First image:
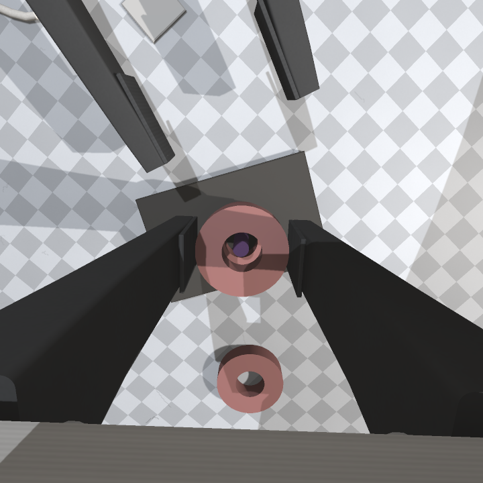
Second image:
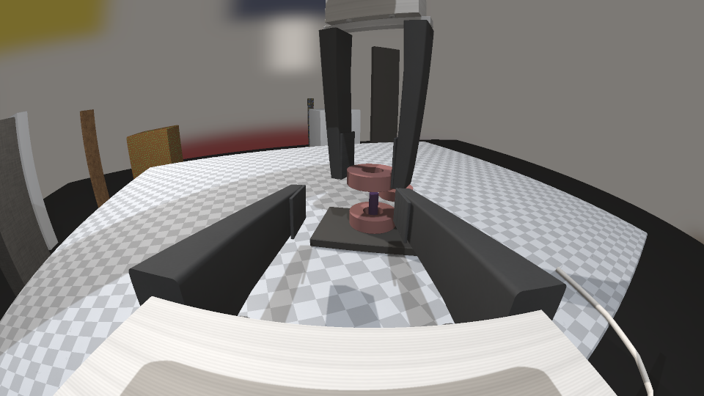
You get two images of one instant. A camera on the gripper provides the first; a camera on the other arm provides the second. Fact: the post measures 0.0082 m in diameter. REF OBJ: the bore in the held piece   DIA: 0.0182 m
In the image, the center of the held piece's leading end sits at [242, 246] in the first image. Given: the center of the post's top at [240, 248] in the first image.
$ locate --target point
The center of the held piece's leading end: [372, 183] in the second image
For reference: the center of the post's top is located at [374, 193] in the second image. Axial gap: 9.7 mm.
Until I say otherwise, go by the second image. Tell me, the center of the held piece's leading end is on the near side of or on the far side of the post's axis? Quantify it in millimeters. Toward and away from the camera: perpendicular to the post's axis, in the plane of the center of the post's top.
3 mm to the near side
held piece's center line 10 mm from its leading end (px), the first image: [242, 251]
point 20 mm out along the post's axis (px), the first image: [240, 259]
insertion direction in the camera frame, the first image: [0.01, -0.22, 0.98]
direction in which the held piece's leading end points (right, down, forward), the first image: [0.01, -0.22, 0.98]
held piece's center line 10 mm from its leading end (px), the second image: [372, 171]
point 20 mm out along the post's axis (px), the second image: [374, 170]
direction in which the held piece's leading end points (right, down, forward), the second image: [-0.01, 0.92, 0.38]
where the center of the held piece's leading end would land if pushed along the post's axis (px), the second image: [371, 194]
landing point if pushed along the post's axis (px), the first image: [242, 241]
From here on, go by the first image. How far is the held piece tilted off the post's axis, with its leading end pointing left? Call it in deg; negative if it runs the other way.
0.0
